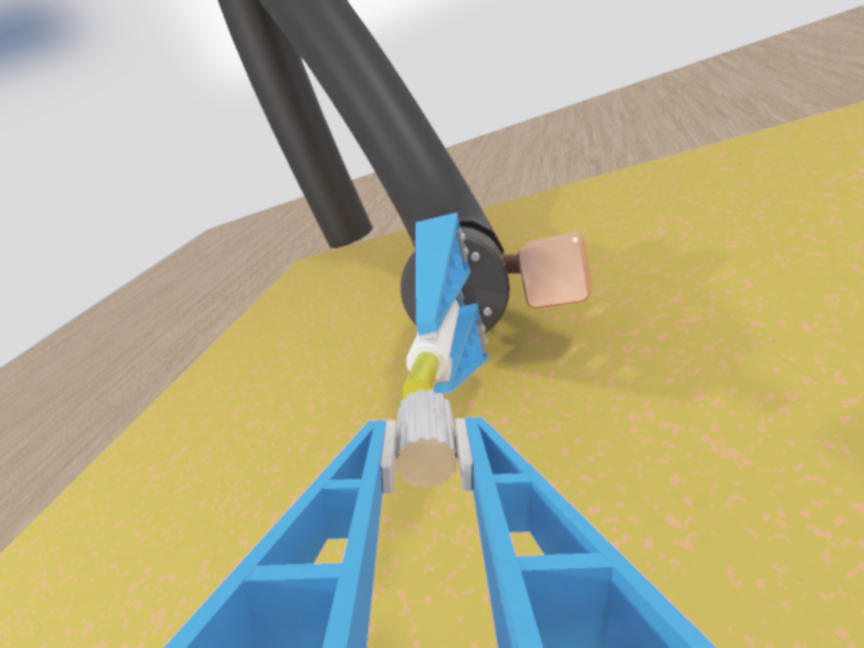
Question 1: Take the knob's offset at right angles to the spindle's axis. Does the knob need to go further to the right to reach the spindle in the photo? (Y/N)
N

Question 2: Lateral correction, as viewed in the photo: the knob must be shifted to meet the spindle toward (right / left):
Left

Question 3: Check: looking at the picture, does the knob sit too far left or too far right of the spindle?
Too far right

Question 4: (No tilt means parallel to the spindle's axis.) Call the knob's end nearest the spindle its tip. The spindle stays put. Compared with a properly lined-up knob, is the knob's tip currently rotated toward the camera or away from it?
The tip is rotated 6° toward the camera.

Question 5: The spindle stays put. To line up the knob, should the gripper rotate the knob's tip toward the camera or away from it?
Rotate the tip 6° away from the camera.

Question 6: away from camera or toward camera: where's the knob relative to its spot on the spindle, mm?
toward camera, 2.9 mm

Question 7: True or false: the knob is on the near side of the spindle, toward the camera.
True

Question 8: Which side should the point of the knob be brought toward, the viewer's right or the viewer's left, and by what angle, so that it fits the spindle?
The viewer's right, 10°

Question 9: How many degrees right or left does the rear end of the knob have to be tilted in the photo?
10° left.
